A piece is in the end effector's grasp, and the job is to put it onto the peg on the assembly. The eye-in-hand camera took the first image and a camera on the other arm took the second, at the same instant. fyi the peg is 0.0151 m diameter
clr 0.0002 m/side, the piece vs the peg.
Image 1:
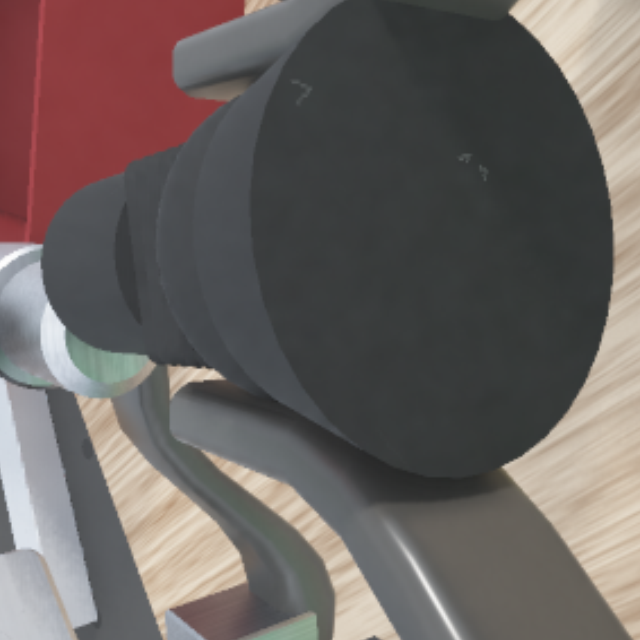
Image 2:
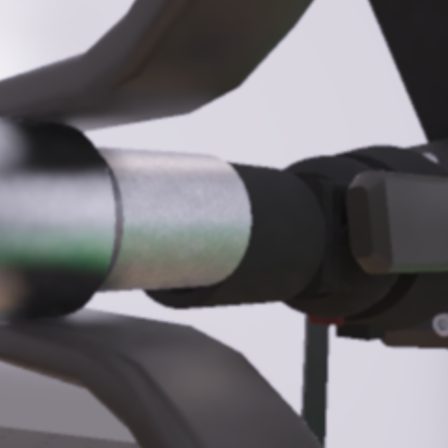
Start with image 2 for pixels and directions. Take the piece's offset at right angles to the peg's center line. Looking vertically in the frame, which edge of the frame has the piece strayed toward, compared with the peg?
The bottom edge
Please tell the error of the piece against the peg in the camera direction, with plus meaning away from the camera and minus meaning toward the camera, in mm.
+7 mm
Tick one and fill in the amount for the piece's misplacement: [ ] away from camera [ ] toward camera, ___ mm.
Away from camera, 7 mm
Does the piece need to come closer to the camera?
Yes.
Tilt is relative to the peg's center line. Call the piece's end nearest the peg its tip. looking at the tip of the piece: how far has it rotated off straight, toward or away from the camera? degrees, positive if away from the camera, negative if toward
-5°
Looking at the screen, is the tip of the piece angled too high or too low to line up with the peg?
Too high
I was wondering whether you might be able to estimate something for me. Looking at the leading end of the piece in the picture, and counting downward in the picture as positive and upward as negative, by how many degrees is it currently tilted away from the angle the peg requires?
-2°
